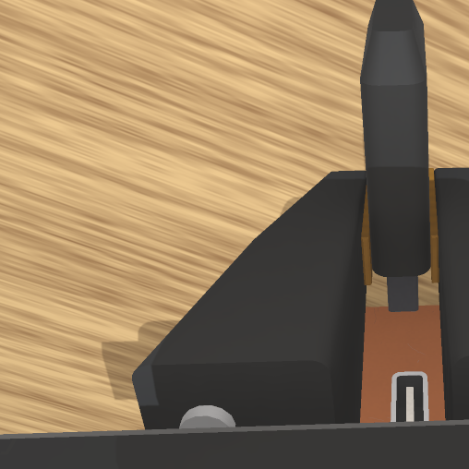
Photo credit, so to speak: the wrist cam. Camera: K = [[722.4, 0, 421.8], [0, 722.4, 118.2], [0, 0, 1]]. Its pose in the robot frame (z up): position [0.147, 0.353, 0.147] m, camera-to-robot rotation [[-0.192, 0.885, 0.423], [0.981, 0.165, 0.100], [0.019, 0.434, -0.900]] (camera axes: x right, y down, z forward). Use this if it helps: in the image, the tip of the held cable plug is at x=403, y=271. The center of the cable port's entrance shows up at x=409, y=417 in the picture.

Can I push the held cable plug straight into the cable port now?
Yes. It's lined up and straight, so slide it straight in.
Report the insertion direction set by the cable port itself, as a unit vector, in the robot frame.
[0.98, 0.21, 0.00]
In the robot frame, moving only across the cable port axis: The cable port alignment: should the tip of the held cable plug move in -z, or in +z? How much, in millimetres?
0 mm
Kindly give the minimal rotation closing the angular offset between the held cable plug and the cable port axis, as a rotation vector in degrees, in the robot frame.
[0, 0, 0]
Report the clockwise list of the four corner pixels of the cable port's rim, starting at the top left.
x=396, y=375, x=422, y=375, x=424, y=466, x=395, y=467
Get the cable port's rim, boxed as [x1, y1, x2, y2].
[395, 375, 424, 467]
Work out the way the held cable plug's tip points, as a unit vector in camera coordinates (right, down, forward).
[0.02, 0.90, 0.44]
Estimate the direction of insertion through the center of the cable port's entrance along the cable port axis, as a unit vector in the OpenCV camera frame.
[0.02, 0.90, 0.43]
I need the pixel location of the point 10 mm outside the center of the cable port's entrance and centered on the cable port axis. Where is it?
x=408, y=382
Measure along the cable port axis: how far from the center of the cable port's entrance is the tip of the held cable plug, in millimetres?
38 mm
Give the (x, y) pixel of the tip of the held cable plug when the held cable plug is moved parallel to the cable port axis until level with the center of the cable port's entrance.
x=409, y=418
